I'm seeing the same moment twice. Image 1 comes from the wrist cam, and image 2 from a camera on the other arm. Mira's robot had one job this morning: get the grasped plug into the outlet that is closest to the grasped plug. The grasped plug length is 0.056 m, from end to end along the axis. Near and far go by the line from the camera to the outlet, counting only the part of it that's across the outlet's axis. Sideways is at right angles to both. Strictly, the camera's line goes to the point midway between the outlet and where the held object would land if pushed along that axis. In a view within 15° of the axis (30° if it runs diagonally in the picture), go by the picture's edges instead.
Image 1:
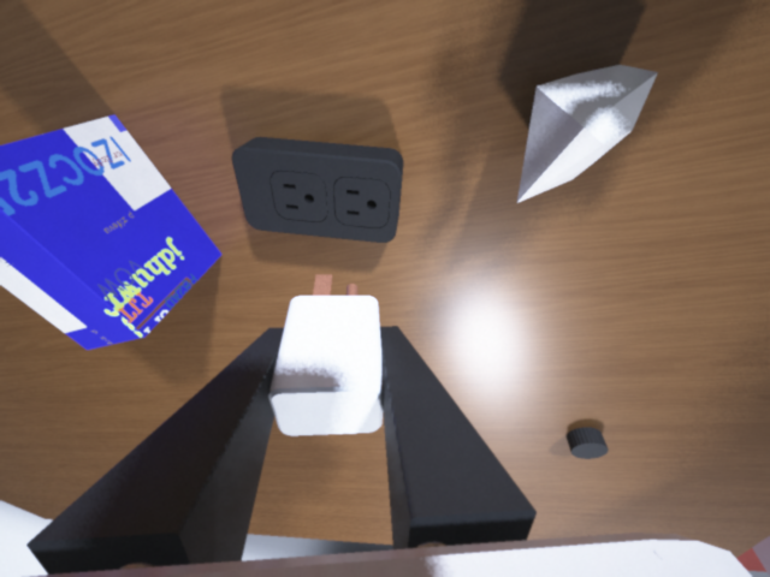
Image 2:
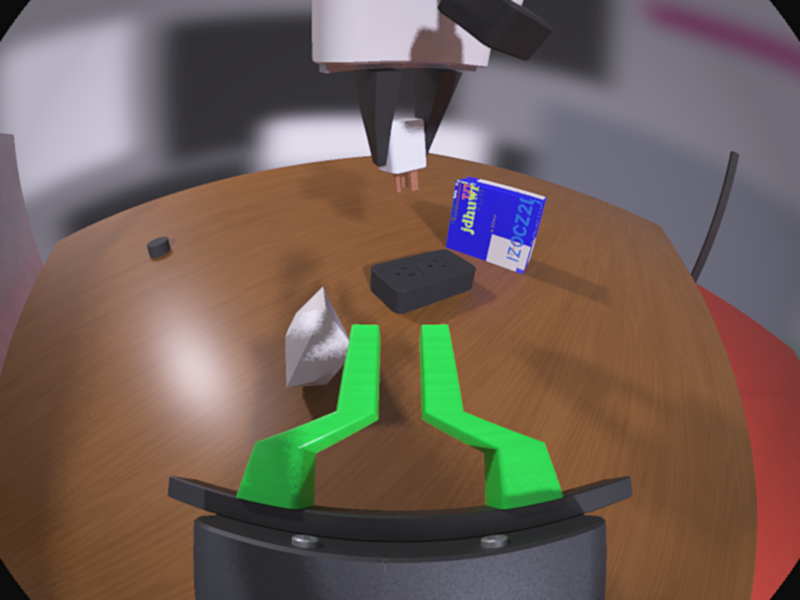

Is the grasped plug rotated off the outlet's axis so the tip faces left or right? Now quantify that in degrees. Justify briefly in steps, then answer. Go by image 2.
Tip at (404, 190)
50 mm back along its center line: (399, 128)
If it were straight, that would be at (409, 127)
The difference has a component of 10.5 px left
At about 1.37 px/mm, that's 10.5 / 1.37 = 7.7 mm
Its rear end leans asin(7.7 / 50) = 9° that way, so its tip points right
Answer: 9° right
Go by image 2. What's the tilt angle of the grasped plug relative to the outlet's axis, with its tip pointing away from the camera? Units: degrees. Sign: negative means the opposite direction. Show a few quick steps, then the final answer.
If it were straight, the grasped plug would be seen about 77° from end-on
It's seen about 72° from end-on
Its rear end leans 77 - 72 = 5° towards the camera, so its tip points away from the camera
Answer: 5
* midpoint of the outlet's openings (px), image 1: (361, 203)
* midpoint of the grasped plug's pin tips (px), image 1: (337, 287)
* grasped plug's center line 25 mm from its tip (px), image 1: (334, 332)
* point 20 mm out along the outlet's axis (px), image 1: (355, 219)
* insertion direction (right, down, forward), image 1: [0.11, -0.62, 0.78]
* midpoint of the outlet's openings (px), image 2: (402, 272)
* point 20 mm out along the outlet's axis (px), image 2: (404, 252)
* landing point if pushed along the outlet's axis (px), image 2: (397, 271)
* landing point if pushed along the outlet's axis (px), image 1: (365, 210)
